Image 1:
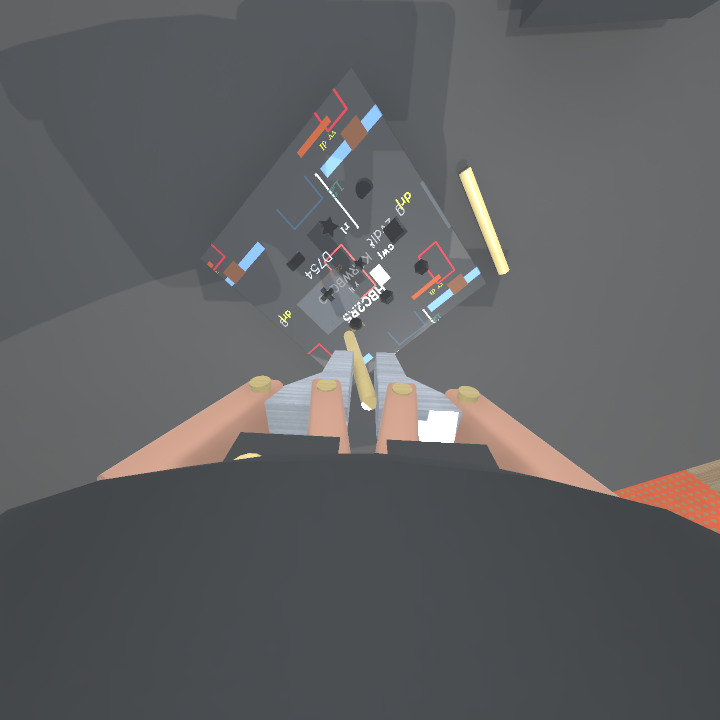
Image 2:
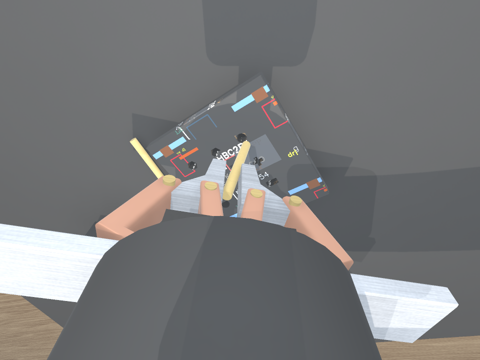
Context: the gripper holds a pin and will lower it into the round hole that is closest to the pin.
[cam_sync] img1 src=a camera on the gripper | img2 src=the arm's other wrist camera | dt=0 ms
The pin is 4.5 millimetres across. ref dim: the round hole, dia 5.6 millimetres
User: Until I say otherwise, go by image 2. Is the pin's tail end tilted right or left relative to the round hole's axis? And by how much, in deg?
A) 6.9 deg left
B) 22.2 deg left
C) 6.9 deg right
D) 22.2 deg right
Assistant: A

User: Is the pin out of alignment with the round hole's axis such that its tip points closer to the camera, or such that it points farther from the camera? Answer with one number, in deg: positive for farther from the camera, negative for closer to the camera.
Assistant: 0.1

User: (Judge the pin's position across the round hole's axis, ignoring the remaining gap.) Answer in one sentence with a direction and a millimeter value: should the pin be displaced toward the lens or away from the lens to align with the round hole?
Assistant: It should be displaced 1.5 mm away from the lens.

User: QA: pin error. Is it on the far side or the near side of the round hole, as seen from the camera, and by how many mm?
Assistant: Near side, 1.5 mm
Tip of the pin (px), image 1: (349,335)
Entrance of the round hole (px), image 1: (355,323)
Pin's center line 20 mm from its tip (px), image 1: (356,358)
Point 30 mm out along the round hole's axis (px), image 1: (357,355)
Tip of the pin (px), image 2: (246,144)
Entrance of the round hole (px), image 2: (241,138)
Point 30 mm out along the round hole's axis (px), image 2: (237,167)
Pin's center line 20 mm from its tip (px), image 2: (238,163)
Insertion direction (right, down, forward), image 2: [0.09, -0.57, 0.81]
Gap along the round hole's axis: 9.5 mm
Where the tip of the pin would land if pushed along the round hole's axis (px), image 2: (247,136)
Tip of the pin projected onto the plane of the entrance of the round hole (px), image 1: (349,327)
